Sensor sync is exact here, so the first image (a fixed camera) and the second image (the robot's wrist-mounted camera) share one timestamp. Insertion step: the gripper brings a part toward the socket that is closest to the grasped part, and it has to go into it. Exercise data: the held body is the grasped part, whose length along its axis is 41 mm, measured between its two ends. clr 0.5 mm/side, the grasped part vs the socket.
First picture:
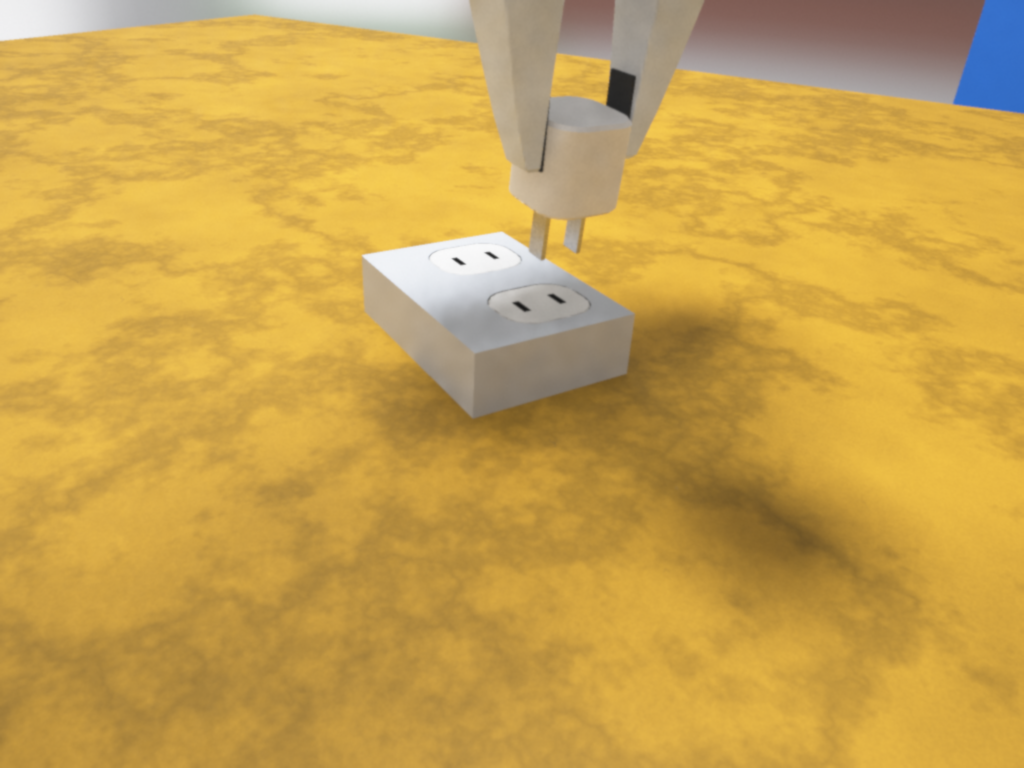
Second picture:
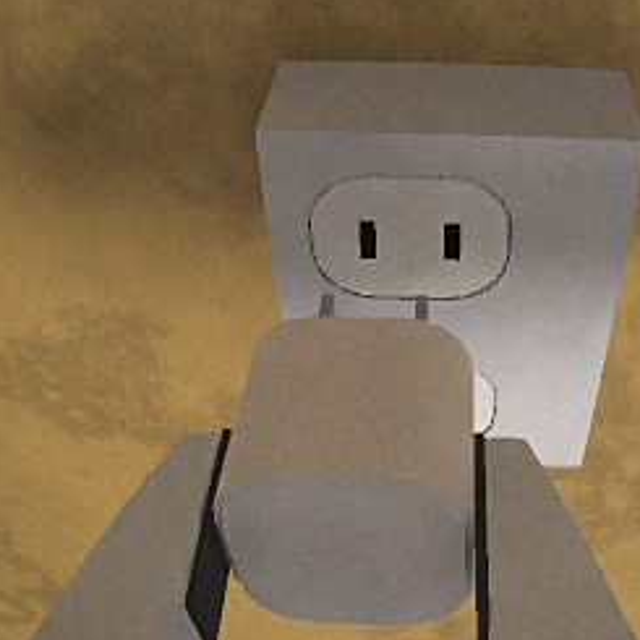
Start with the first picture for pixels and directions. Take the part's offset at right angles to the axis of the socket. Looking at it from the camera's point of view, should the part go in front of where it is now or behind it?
front

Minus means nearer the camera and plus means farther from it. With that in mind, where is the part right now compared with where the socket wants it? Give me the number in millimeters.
+2 mm

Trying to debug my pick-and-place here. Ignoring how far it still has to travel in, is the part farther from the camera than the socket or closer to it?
Farther

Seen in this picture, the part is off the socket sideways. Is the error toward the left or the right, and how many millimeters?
Toward the right, 3 mm

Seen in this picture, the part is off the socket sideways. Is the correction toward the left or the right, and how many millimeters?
Toward the left, 3 mm

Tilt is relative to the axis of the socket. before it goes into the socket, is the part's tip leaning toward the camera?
no

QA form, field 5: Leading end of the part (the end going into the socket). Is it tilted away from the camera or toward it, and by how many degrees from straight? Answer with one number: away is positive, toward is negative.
4°

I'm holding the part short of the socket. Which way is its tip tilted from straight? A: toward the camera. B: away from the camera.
B

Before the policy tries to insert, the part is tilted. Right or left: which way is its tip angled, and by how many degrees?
Left, 4 degrees
